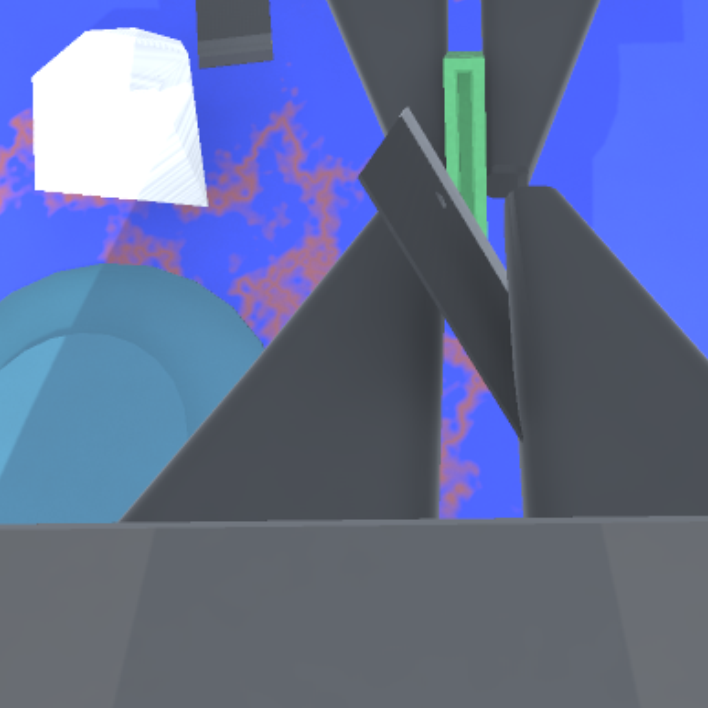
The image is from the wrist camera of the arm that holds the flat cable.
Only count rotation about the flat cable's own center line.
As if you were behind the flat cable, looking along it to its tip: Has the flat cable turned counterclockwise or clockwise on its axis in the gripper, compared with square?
counterclockwise
